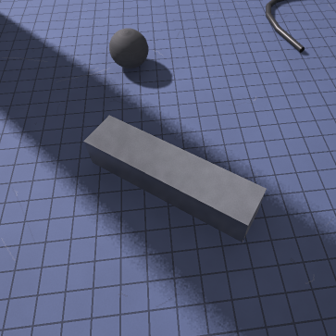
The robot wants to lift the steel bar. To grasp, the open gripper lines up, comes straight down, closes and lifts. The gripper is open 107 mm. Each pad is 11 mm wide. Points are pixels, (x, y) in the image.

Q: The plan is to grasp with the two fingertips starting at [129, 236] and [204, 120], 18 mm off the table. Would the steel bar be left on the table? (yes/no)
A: no
